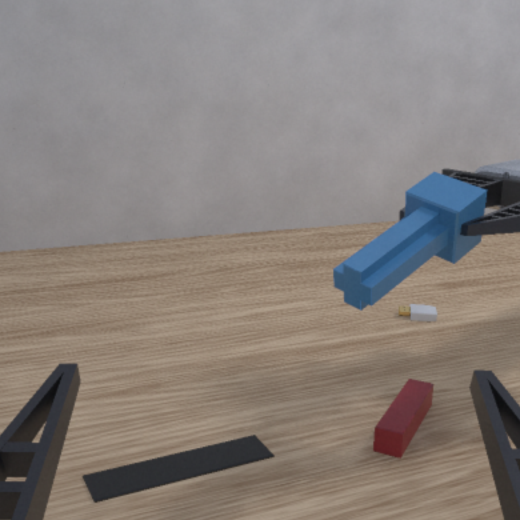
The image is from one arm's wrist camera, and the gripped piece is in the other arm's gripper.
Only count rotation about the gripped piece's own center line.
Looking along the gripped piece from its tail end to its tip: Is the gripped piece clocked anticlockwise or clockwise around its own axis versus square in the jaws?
anticlockwise
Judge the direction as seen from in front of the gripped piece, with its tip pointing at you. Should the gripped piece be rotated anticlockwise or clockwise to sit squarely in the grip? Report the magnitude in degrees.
10.0 deg anticlockwise
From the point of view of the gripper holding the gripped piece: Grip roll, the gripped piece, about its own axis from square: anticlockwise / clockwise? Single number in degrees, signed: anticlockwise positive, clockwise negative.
+10.0
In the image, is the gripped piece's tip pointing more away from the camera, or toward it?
toward
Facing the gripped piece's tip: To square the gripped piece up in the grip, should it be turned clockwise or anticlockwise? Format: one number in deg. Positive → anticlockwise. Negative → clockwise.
+10.0
